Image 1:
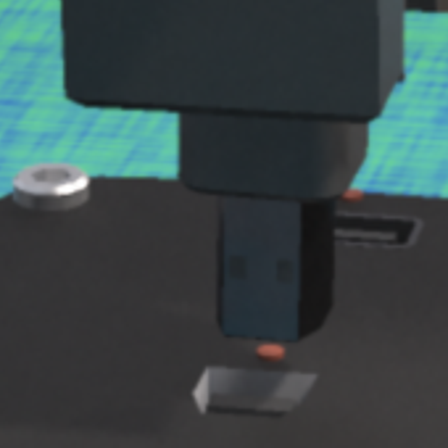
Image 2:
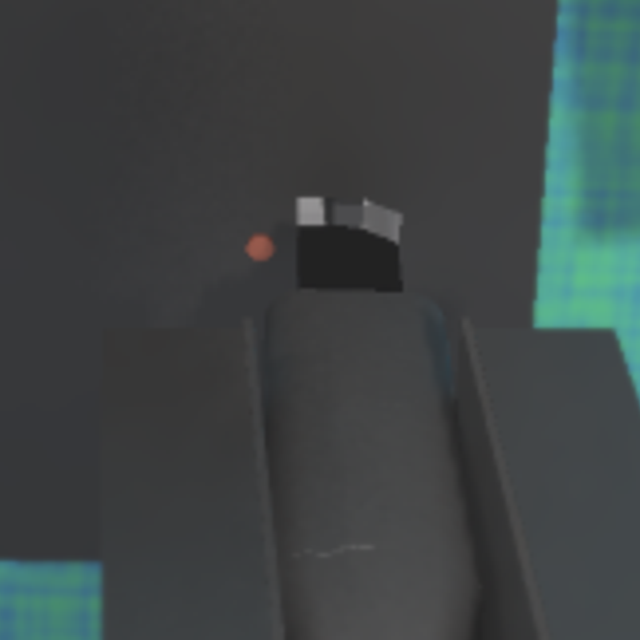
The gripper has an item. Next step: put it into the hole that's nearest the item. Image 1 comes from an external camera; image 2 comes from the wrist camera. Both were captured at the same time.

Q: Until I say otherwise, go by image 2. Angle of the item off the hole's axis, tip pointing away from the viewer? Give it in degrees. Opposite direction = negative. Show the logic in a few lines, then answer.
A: If it were straight, the item would be seen about 33° from end-on
It's seen about 32° from end-on
Its back end leans 33 - 32 = 1° toward the viewer, so its tip points away from the viewer
So: 1
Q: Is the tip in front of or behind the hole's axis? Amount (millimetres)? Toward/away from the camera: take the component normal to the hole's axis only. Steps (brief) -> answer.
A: Image 2: tip at [345, 272], hole at [348, 246]
Image 1: tip at [270, 322], hole at [251, 392]
Let g be the gap along the axis, d the offset away from image 2's camera, and s the offset to the right in image 2
s ≈ -0.4 mm
In image 2 it looks 1.8 mm out along the axis: 0.54 g + 0.84 d = 1.8
In image 1 it looks 5.2 mm out along the axis: 0.9 g + 0.03 d - 0.43 s = 5.2
Solving: g = 5.6 mm, d = -1.5 mm
So: 1.5 mm in front
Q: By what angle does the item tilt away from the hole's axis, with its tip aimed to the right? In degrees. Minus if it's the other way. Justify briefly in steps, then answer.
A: Tip at [345, 272]
30 mm back along its center line: [363, 535]
If it were straight, that would be at [381, 543]
The difference has a component of 17.0 px to the left
At about 16.42 px/mm, that's 17.0 / 16.42 = 1.0 mm
Its back end leans asin(1.0 / 30) = 2° that way, so its tip points to the right
So: 2
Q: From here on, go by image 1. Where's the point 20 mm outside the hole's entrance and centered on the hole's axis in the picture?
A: [249, 145]
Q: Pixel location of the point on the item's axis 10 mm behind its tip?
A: [273, 197]
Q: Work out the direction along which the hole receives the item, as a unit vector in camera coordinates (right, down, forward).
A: [-0.04, 0.94, 0.34]
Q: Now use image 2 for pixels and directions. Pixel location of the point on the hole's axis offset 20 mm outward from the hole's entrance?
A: [369, 407]
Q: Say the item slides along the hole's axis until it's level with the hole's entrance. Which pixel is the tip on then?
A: [340, 231]
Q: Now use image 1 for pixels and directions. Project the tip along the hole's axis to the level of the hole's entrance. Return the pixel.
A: [271, 390]
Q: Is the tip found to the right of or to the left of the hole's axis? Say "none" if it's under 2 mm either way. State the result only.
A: none
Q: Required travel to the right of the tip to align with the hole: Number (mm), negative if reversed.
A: -1.5
